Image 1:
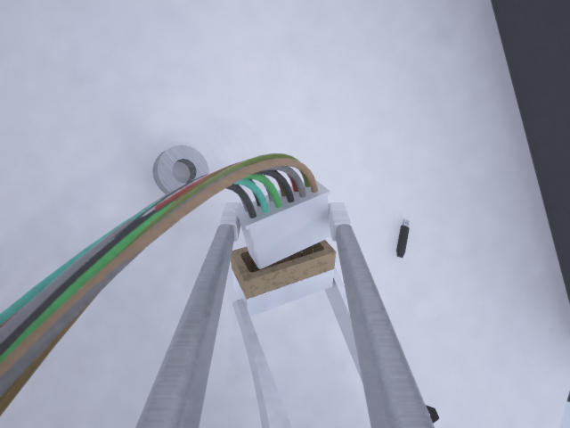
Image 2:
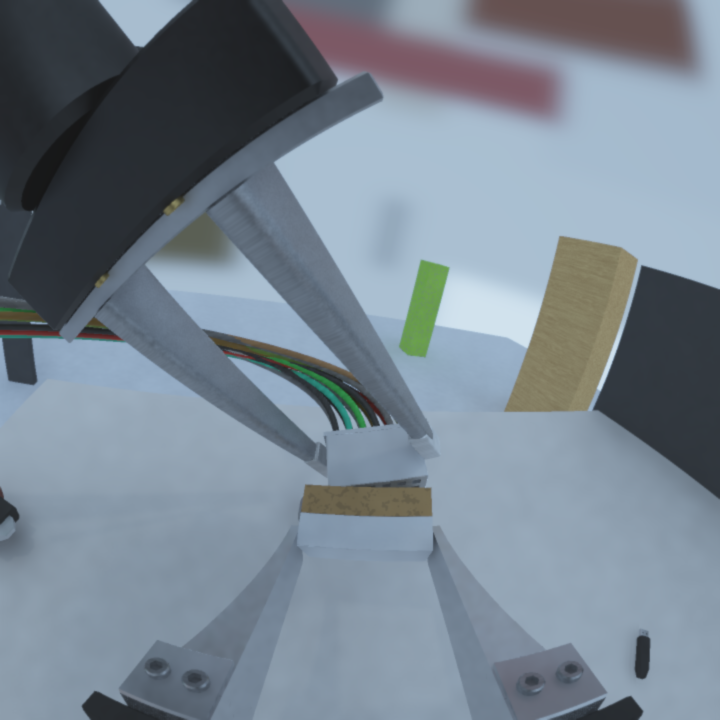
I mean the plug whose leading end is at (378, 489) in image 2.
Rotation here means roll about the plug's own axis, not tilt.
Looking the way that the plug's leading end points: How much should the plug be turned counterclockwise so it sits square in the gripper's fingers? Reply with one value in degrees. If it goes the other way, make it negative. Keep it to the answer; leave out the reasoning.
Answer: -26
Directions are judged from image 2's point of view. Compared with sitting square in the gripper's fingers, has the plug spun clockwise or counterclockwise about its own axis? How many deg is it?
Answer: clockwise, 26 degrees
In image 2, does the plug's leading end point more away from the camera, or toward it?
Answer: toward
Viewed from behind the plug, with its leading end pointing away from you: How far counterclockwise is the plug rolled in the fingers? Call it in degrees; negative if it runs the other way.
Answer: +26
